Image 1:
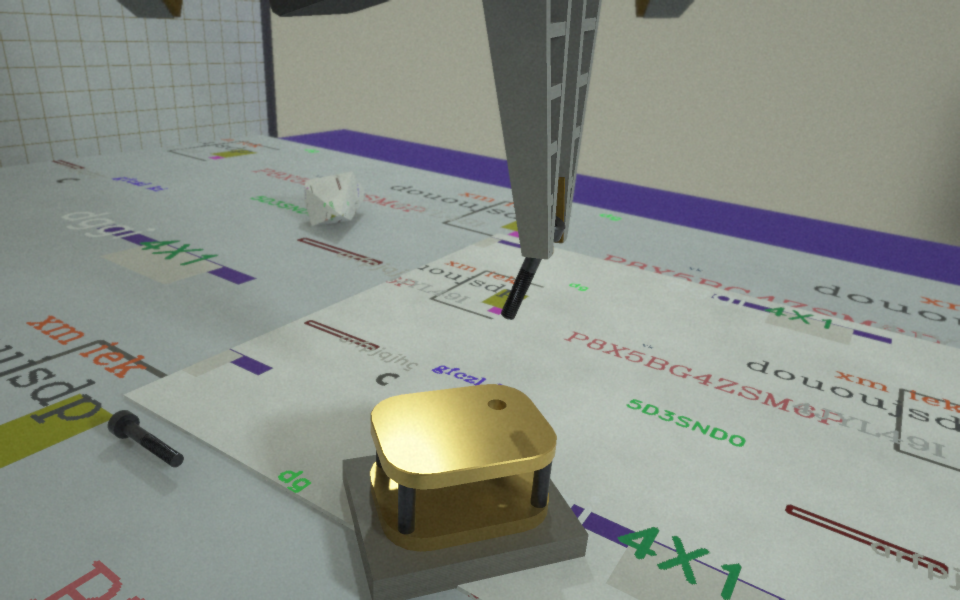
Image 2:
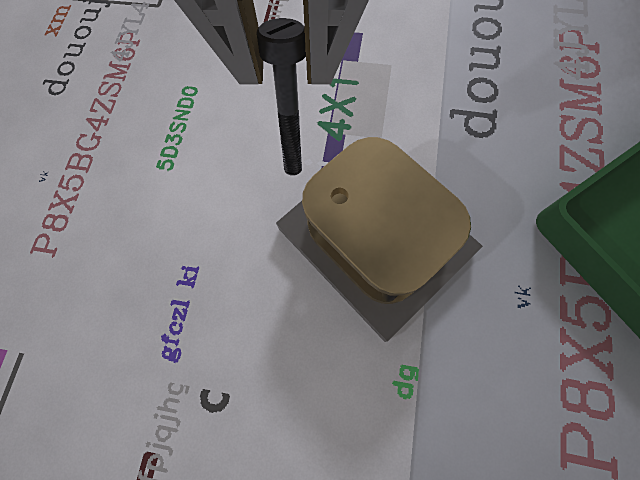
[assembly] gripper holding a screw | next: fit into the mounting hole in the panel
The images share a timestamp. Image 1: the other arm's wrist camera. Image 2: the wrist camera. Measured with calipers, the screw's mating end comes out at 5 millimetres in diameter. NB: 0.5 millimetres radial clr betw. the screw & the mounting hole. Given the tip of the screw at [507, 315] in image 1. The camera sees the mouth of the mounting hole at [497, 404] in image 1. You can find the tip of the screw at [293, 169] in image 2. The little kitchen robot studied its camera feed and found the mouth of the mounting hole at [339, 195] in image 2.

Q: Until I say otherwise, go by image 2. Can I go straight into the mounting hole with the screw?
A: No. Swing the screw's rear end 5° left and 18° to the near side, pivoting on its lower end. Move the screw 13 mm right and 2 mm to the far side. Then slide it straight in.
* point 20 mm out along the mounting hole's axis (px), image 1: [502, 348]
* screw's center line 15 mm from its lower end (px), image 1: [524, 277]
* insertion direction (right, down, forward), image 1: [-0.06, 0.91, 0.40]
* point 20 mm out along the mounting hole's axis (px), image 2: [339, 166]
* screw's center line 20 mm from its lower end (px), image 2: [287, 103]
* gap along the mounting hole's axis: 25 mm
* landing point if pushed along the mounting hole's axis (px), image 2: [302, 205]
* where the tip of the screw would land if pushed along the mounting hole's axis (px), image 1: [501, 384]
